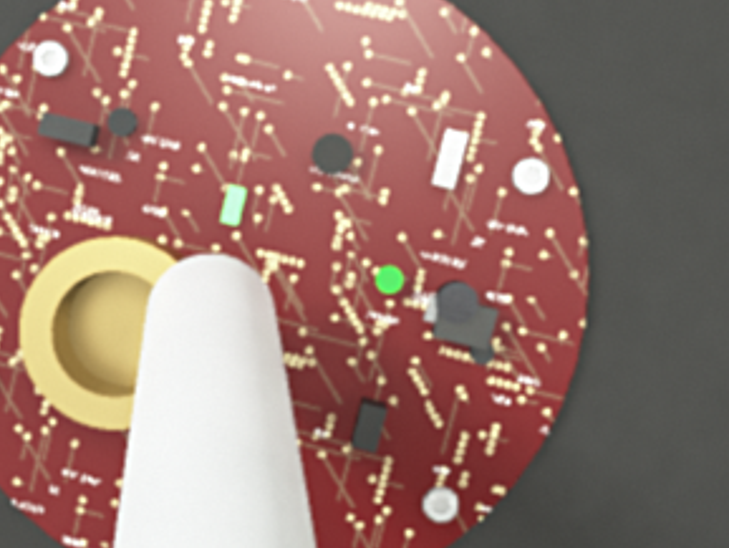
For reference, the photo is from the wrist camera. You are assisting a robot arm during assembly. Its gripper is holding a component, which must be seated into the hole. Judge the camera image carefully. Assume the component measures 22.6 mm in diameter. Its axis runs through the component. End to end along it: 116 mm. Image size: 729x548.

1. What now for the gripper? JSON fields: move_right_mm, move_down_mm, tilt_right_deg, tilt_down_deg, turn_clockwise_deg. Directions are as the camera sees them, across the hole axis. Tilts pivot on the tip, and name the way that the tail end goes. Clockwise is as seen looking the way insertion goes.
{"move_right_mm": -18.5, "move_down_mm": 4.0, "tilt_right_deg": -6, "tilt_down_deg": -13, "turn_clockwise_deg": 0}
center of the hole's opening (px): (113,334)
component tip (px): (210,316)
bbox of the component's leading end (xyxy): [147, 254, 274, 375]
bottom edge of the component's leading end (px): (210,375)
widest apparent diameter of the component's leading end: 127 px
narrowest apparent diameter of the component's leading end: 120 px
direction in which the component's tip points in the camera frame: [0.00, -0.31, 0.95]

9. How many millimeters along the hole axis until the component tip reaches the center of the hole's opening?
Can't tell exactly when looking along the axis: roughly 0 to 17 mm. A side view would help.
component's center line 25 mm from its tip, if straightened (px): (195,329)
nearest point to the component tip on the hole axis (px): (108,337)
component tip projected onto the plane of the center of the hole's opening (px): (214,313)
